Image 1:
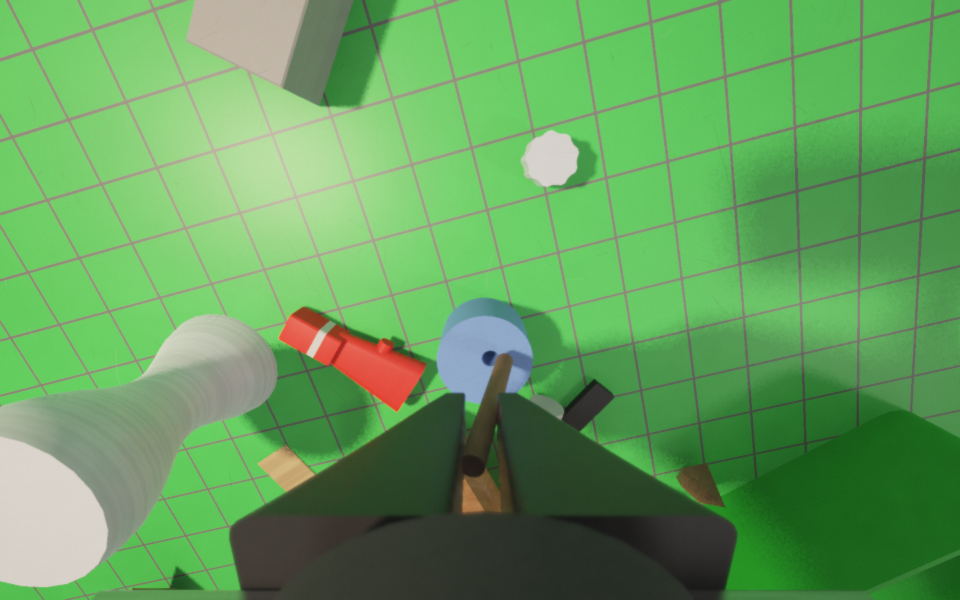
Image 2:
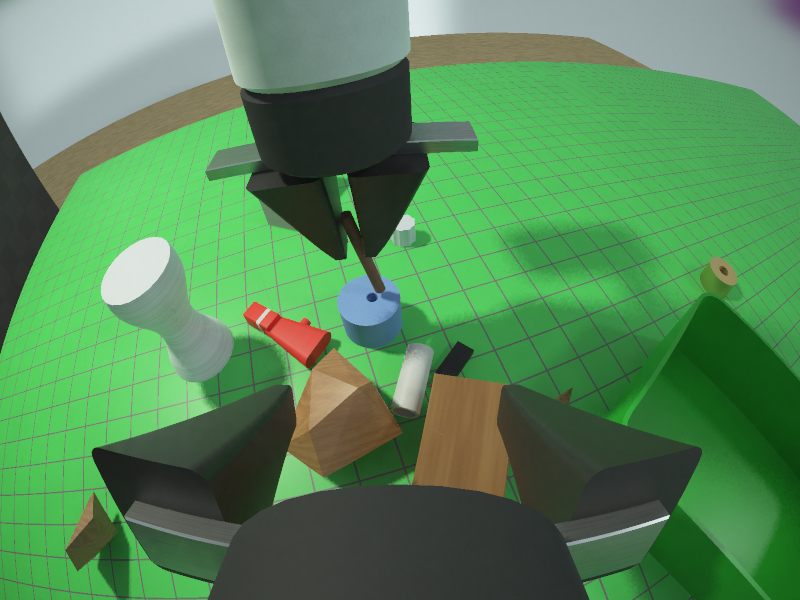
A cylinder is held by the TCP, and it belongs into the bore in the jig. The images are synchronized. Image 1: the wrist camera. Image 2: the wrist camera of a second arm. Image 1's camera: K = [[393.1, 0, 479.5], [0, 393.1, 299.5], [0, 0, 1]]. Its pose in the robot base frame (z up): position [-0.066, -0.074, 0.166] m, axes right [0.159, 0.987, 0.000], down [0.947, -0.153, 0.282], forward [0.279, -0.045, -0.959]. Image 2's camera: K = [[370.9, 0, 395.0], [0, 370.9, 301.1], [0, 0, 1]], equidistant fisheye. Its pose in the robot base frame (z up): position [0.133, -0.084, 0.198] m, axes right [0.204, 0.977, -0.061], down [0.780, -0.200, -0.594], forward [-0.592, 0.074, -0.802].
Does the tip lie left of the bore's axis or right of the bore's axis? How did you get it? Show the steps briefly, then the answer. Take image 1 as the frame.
Tip at (504, 360), bore at (490, 358)
Gap along the axis ≈ 5.1 mm
Pushed straight in, it lands at (504, 355)
Its miss has a component of 13.7 px right
Scale that way ≈ 2.57 px/mm
Offset = 13.7 / 2.57 = 5.3 mm
Final answer: right
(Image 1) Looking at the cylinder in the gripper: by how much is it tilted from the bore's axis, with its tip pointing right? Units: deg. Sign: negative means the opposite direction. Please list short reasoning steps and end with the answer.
Tip at (504, 360)
50 mm back along its center line: (478, 443)
If it were straight, that would be at (516, 445)
The difference has a component of 37.6 px left
At about 3.92 px/mm, that's 37.6 / 3.92 = 9.6 mm
Its tail end leans asin(9.6 / 50) = 11° that way, so its tip points right
Final answer: +11
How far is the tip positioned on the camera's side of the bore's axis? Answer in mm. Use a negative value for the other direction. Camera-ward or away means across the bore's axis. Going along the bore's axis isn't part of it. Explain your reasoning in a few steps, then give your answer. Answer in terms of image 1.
Image 1: tip at (504, 360), bore at (490, 358)
Image 2: tip at (380, 289), bore at (372, 297)
Let g be the gap along the axis, d the offset away from image 1's camera, and s the offset to the right in image 1
s ≈ 5.3 mm
In image 1 it looks 1.1 mm out along the axis: 0.42 g + 0.91 d - 0.04 s = 1.1
In image 2 it looks 3.8 mm out along the axis: 0.61 g - 0.79 d - 0.03 s = 3.8
Solving: g = 5.2 mm, d = -1.0 mm
Final answer: +1.0
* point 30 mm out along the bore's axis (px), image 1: (493, 399)
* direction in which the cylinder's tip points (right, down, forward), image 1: [0.19, -0.28, 0.94]
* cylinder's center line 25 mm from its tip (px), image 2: (366, 261)
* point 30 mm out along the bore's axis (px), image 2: (365, 262)
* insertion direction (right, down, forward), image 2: [0.06, 0.59, 0.80]
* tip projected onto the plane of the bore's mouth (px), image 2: (380, 294)
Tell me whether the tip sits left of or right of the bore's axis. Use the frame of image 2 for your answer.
right
